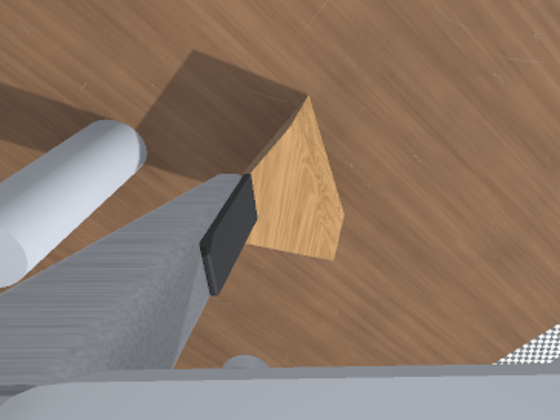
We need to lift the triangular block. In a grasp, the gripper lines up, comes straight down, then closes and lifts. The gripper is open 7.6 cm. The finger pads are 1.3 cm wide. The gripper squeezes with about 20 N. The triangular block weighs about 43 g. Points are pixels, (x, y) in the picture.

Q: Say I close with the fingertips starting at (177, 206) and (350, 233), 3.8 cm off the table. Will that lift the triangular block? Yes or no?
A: No
